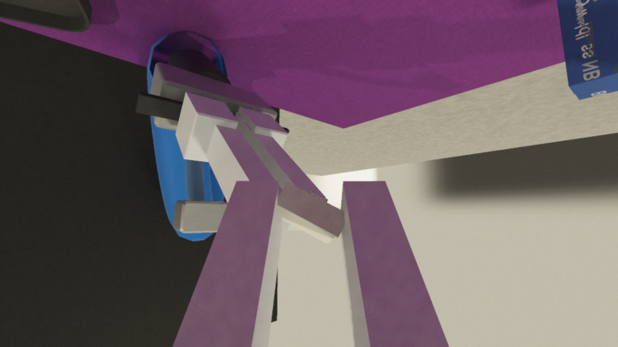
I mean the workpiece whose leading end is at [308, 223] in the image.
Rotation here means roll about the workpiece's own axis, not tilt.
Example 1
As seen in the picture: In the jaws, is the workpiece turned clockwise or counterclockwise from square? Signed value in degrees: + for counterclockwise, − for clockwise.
-28

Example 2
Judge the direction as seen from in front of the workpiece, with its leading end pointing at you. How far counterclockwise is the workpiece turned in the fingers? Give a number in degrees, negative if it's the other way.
28

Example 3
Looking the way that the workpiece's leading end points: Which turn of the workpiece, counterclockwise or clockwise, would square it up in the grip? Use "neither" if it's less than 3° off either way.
counterclockwise

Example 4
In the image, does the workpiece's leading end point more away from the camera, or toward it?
away
